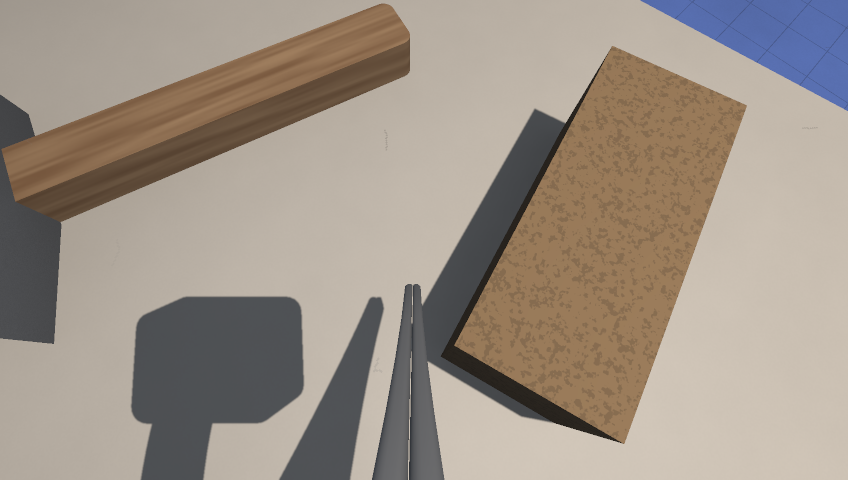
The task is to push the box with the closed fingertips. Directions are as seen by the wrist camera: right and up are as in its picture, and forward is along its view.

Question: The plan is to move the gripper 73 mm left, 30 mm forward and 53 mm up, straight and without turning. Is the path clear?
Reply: Yes.

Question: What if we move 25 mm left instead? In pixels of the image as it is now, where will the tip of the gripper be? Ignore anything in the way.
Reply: [326, 290]

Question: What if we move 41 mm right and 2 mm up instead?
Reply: [554, 284]

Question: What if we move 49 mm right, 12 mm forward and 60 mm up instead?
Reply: [569, 97]
